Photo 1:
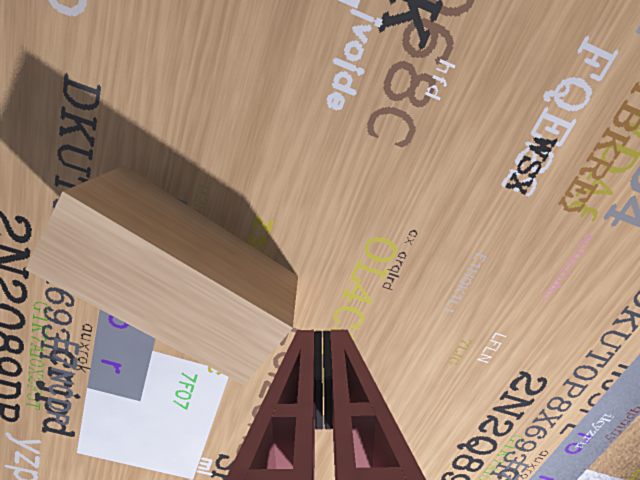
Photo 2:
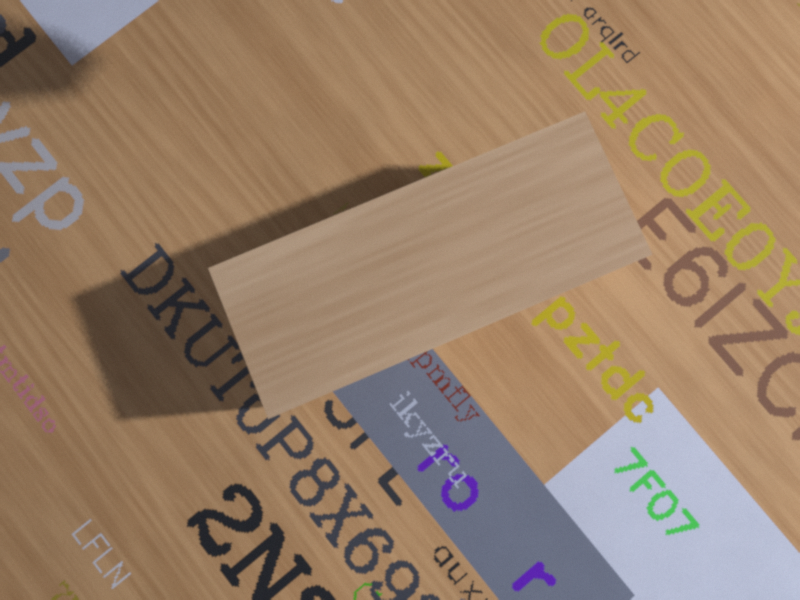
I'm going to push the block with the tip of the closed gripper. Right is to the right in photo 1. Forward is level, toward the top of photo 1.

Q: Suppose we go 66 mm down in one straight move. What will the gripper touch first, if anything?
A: Nothing
